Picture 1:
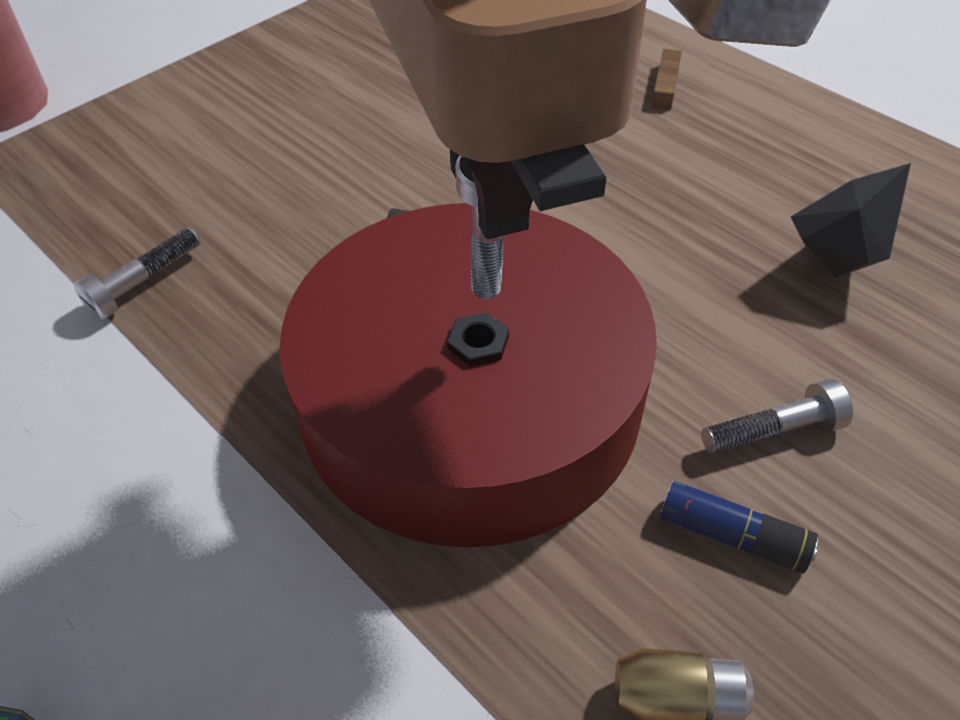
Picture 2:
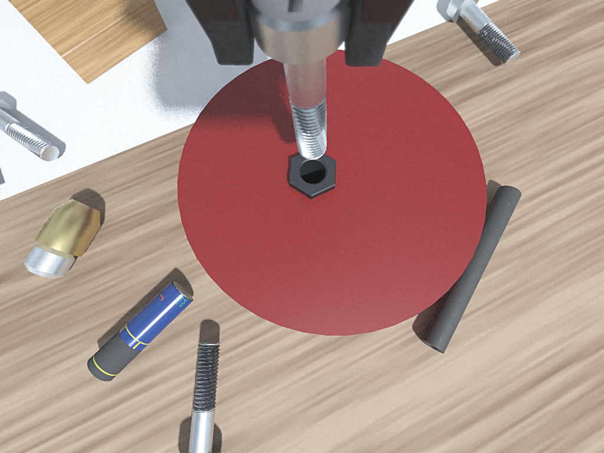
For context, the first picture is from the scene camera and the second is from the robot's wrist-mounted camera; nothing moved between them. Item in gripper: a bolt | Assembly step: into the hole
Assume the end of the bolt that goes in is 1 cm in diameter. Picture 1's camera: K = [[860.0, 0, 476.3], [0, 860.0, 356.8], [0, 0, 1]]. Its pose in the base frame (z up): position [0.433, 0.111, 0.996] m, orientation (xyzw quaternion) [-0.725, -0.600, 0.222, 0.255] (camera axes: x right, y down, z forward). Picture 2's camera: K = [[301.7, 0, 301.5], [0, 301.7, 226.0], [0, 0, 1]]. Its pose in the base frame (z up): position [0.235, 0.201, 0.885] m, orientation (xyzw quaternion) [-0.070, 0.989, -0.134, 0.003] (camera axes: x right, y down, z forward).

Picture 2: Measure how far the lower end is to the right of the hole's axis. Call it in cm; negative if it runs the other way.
-0.11
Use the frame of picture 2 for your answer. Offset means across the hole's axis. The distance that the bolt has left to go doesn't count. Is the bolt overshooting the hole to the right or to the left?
left
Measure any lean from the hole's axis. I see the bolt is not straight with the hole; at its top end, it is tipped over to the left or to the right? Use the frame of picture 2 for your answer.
It is tipped to the left.
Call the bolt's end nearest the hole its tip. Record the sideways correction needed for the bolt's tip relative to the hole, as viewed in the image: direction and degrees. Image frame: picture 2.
Left, 5°
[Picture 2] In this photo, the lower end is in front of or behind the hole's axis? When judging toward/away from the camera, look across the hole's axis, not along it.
In front
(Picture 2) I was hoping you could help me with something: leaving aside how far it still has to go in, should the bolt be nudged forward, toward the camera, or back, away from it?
back
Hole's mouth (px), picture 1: [478, 334]
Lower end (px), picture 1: [486, 288]
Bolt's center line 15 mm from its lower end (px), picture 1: [487, 258]
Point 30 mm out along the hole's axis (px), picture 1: [476, 273]
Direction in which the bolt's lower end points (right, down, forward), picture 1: [-0.01, 0.57, 0.83]
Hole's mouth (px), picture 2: [312, 170]
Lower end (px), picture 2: [312, 147]
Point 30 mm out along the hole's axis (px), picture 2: [317, 130]
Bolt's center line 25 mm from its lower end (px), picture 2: [307, 98]
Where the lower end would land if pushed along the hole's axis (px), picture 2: [309, 176]
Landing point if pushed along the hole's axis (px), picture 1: [486, 335]
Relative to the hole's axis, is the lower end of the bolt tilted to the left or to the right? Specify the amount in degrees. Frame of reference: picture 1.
Left, 1°
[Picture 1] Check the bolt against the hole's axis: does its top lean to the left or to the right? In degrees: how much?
Right, 1°
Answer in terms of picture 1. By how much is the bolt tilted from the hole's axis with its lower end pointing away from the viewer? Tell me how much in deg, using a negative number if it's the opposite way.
5
